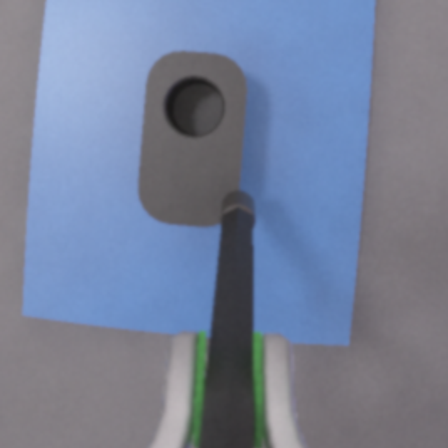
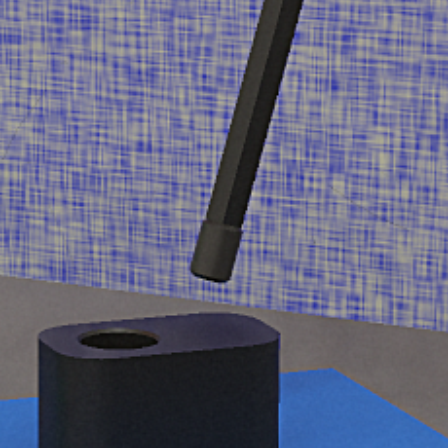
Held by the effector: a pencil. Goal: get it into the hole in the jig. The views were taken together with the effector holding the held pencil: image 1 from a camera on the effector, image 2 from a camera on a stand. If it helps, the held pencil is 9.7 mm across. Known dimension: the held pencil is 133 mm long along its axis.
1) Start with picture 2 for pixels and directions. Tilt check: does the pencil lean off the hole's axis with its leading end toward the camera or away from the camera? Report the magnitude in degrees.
Toward, 6 degrees

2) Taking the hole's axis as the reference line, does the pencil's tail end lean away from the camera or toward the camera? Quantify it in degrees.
Away, 6 degrees

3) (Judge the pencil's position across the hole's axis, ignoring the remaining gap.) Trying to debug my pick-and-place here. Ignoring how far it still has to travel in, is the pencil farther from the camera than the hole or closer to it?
Farther

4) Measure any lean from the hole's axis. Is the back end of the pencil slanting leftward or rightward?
It slants rightward.

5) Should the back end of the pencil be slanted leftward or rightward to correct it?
It should be slanted leftward.

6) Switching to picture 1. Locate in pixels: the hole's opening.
(193, 106)

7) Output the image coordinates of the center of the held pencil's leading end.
(238, 205)

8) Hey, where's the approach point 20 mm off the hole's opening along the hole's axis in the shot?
(189, 103)

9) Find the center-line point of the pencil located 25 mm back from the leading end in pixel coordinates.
(236, 240)

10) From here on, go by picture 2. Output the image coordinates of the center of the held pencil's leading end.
(208, 278)

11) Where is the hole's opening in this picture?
(118, 338)

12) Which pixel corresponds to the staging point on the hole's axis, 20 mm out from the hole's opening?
(119, 249)

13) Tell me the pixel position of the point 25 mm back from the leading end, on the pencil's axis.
(237, 171)

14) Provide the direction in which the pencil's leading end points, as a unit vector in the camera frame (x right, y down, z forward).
[-0.26, 0.95, 0.18]

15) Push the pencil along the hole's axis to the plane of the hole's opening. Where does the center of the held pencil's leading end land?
(208, 312)

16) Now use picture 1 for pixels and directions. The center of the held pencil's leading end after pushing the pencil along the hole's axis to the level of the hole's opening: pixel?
(238, 202)

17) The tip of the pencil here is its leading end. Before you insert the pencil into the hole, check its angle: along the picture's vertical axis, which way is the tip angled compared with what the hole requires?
Up

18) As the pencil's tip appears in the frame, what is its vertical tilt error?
Tip tilted up

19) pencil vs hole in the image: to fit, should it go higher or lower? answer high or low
high

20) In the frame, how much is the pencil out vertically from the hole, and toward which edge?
28.3 mm, toward the bottom edge
